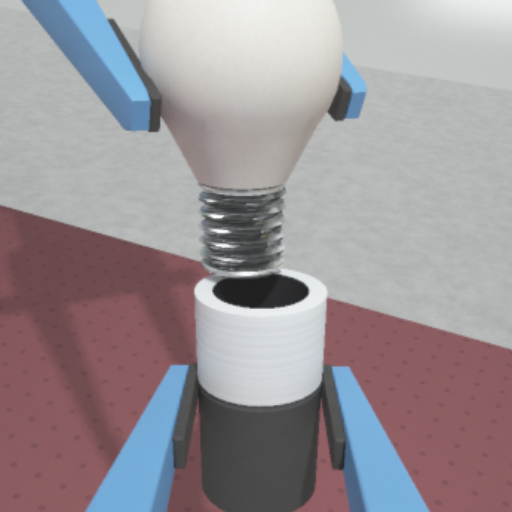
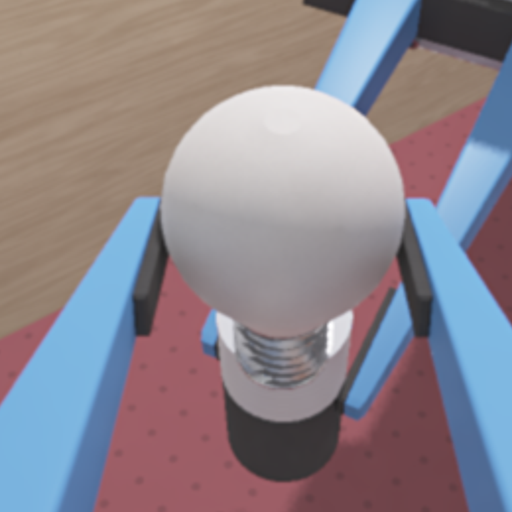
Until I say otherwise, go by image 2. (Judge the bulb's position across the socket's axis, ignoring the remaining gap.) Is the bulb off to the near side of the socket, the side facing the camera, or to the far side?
near

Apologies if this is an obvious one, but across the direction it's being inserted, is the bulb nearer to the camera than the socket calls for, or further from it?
nearer

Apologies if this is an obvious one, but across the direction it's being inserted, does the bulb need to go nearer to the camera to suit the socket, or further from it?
further
